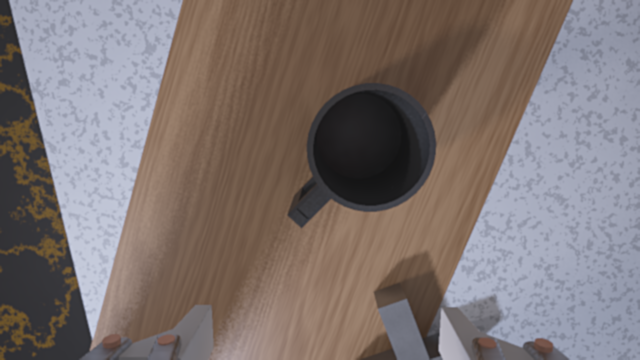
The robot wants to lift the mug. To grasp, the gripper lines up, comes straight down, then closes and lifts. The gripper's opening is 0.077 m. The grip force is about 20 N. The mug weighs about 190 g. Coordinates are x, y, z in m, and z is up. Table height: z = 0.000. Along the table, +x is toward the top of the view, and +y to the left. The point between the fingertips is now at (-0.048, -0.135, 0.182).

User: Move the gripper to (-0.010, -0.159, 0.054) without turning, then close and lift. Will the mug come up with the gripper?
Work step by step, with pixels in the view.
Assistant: Open fingertips: (304, 163) and (426, 164)
Their height above the table: 0.054 m
Way in: clear.
The fingers overlap it by 0.035 m from their tips.
Width at the pads: 0.070 m
Once gripped, the pads press on it about 10° from head-on.
Weight: about 190 g
Center of mass: (356, 148), 0.010 m horizontally from the middle of where it's gripped
The pads can hold that.
Answer: Yes
